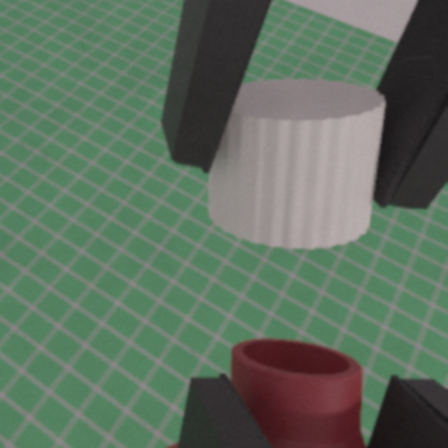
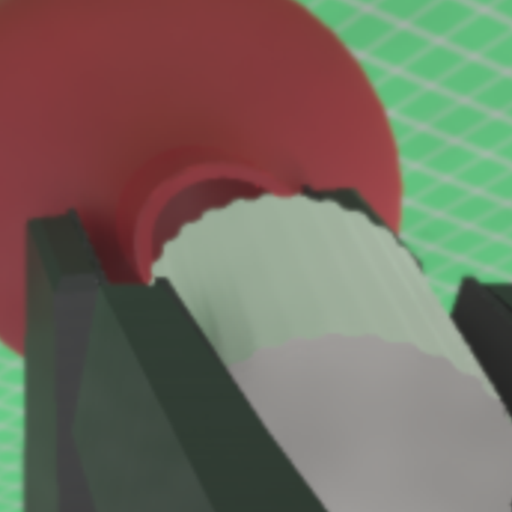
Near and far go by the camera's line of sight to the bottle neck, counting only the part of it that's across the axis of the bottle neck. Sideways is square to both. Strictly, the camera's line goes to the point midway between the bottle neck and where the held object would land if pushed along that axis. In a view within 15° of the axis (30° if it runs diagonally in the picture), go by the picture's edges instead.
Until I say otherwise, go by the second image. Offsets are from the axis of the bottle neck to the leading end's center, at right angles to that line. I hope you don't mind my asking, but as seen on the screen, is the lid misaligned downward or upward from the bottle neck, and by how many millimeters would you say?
Upward, 1.0 mm

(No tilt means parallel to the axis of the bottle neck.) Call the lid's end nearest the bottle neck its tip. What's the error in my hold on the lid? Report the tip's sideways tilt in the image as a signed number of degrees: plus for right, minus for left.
4°

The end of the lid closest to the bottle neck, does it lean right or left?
It leans right.

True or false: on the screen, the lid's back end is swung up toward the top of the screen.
False

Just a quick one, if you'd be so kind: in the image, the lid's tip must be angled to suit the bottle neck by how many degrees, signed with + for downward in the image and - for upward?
+18°

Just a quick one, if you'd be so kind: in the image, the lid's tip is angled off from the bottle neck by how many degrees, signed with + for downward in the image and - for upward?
-18°

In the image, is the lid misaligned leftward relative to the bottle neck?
Yes

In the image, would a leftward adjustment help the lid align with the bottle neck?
No

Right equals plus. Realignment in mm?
1.9 mm
